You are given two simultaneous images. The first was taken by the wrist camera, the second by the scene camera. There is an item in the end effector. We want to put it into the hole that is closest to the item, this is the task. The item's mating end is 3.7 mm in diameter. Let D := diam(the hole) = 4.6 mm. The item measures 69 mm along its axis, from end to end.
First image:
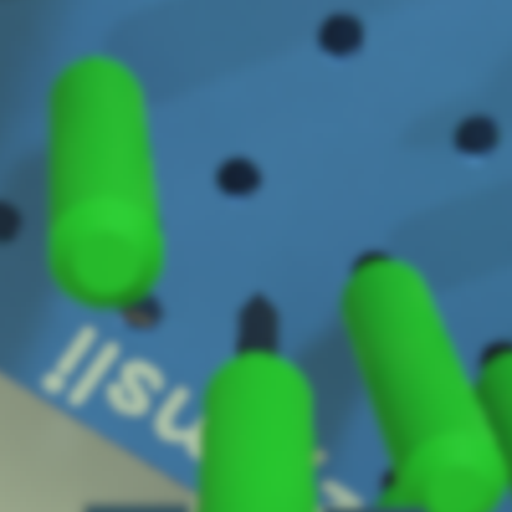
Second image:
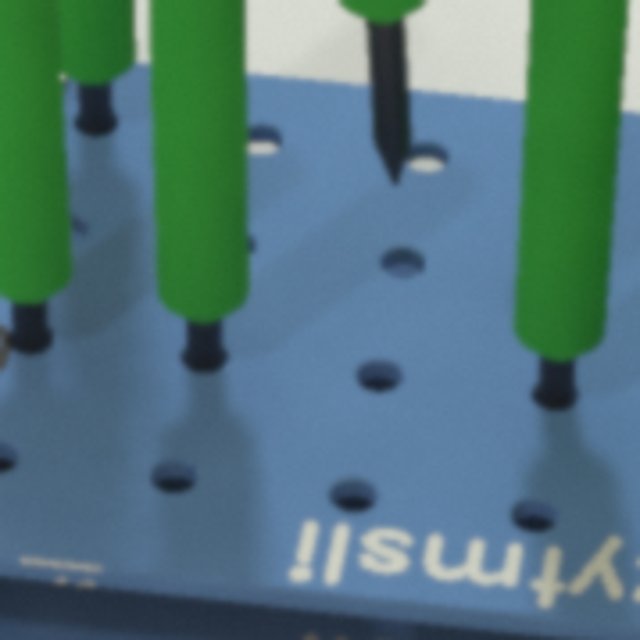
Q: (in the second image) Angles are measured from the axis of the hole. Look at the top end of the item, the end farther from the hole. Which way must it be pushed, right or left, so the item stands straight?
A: Right

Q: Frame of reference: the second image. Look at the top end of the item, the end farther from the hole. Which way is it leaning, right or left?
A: Left

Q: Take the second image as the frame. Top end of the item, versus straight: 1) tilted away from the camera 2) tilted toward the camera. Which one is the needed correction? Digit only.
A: 1

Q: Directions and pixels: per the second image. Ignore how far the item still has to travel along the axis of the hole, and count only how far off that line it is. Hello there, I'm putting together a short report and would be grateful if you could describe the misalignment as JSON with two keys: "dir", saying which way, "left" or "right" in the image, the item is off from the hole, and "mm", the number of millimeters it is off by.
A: {"dir": "right", "mm": 1.1}

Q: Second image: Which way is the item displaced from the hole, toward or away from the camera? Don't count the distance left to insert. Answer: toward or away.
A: toward
